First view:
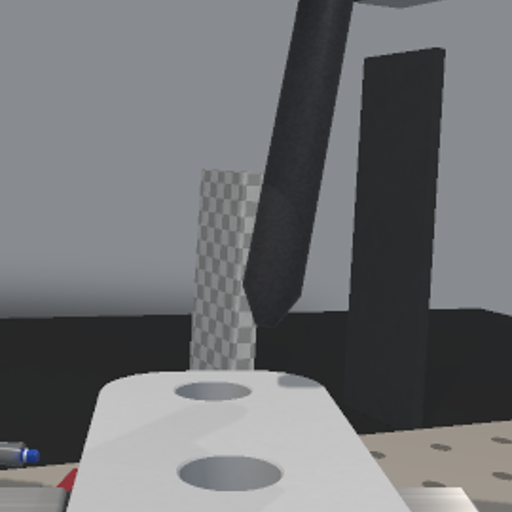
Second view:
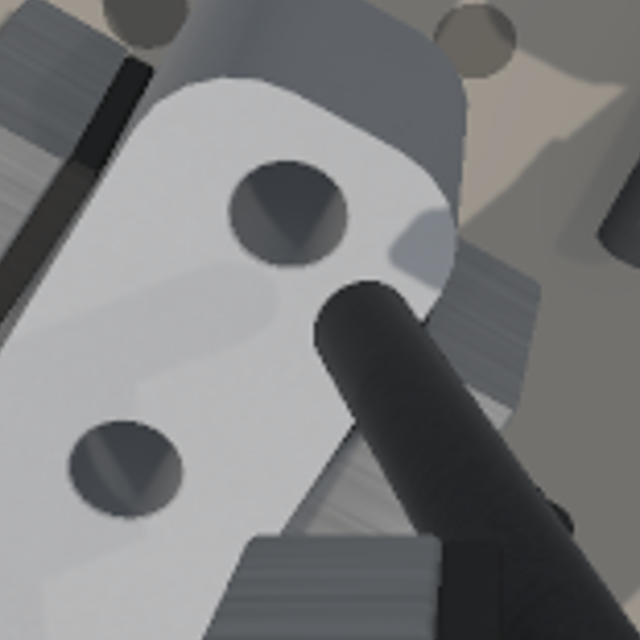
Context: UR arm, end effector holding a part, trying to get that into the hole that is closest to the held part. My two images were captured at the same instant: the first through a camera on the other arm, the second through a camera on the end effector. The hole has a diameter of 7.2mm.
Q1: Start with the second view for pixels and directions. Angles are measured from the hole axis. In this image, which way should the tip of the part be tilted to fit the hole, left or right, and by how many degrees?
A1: Right, 17.3 degrees
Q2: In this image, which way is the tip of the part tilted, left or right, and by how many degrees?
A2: Left, 17.3 degrees
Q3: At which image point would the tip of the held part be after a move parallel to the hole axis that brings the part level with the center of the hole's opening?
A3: [357, 254]
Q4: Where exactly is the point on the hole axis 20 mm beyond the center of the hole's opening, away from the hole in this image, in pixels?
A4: [237, 400]
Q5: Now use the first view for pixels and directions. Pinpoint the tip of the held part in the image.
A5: [264, 325]
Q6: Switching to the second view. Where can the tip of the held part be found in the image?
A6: [348, 305]
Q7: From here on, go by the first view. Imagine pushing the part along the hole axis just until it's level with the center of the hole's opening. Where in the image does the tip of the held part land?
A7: [265, 389]
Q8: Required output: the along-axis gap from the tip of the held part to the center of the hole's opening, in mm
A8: 6.0 mm
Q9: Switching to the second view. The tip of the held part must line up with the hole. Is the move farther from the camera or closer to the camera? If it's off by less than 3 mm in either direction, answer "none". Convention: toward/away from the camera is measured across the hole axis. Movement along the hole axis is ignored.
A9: none
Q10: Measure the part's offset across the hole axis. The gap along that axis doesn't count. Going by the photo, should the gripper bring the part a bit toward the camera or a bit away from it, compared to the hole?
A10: A bit toward the camera, 1.6 mm.
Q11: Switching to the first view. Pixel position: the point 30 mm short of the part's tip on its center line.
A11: [318, 41]
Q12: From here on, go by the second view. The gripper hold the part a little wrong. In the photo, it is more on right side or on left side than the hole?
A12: Right side
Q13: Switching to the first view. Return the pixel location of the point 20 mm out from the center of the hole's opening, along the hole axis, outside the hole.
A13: [211, 179]
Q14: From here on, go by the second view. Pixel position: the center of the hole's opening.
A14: [288, 215]
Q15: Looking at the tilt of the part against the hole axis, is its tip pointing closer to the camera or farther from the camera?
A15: farther
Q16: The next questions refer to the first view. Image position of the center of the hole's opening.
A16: [213, 389]
